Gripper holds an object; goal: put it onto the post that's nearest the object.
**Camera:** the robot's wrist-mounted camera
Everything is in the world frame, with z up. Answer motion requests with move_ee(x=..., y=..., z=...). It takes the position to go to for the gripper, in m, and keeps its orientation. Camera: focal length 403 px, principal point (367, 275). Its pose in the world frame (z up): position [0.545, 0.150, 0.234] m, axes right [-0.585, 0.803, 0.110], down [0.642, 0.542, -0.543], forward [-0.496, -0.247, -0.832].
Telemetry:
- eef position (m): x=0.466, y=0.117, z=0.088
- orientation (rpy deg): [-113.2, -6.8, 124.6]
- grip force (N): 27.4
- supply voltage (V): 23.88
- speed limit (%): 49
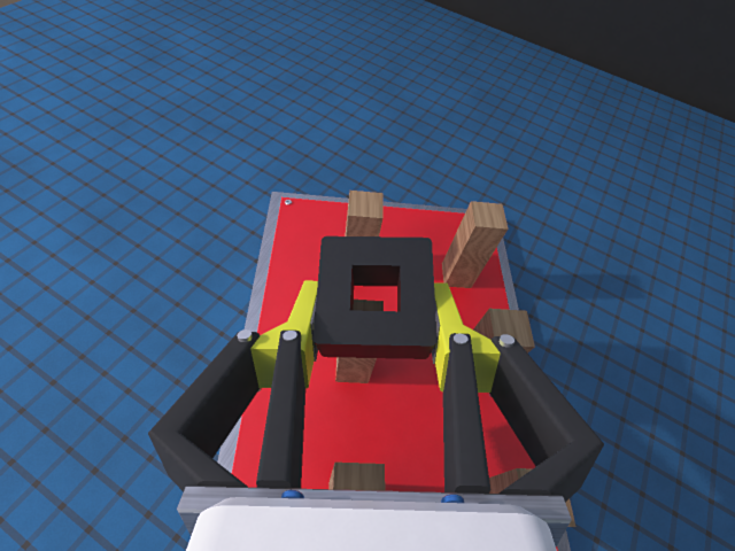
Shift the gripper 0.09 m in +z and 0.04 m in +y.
move_ee(x=0.466, y=0.157, z=0.178)
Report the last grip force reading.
27.4 N
